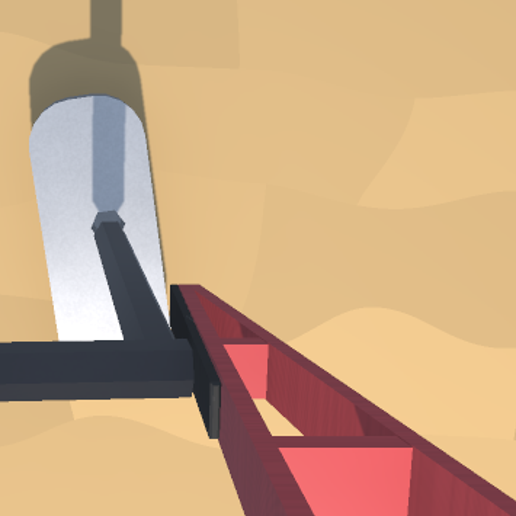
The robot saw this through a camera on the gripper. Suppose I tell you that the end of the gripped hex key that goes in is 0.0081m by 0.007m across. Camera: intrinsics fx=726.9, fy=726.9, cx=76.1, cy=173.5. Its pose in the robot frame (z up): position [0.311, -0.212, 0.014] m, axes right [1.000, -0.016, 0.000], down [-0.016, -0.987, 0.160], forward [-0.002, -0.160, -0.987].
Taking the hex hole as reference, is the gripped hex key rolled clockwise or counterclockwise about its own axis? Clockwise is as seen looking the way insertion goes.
Clockwise

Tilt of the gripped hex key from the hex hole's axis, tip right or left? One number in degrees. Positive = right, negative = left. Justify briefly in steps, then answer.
Tip at [109, 234]
50 mm back along its center line: [134, 300]
If it were straight, that would be at [122, 301]
The difference has a component of 12.6 px right
At about 5.54 px/mm, that's 12.6 / 5.54 = 2.3 mm
Its back end leans asin(2.3 / 50) = 3° that way, so its tip points left
Answer: -3

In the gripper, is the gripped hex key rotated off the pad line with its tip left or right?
Left

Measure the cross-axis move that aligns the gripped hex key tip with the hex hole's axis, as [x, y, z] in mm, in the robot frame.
[-0.1, 0.9, 0.0]

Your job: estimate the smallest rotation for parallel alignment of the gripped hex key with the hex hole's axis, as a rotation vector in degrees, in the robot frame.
[0, -3, 0]

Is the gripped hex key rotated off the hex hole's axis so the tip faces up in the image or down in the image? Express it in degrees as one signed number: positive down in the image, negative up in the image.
0

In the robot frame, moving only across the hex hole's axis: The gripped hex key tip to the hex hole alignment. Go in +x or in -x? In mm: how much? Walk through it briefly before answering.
Move right ≈ -0.1 mm, along [1.00, -0.02, 0.00]
Move down in the image ≈ -0.9 mm, along [-0.02, -1.00, 0.00]
x: -0.1 × 1.0 + -0.9 × -0.02 = -0.1 mm
Answer: 0.1 mm -x

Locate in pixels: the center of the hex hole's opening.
[108, 225]

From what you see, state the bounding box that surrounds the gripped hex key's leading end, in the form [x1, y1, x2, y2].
[96, 222, 122, 246]

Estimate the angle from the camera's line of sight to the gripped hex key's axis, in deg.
15

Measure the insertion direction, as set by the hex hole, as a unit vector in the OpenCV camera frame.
[0.00, -0.16, 0.99]

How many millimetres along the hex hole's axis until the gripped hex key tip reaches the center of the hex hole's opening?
Can't tell exactly when looking along the axis: probably 0 to 11 mm. A look from the side would settle it.

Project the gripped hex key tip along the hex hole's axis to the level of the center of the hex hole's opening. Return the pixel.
[108, 229]

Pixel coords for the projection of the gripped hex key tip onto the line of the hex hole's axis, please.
[109, 231]
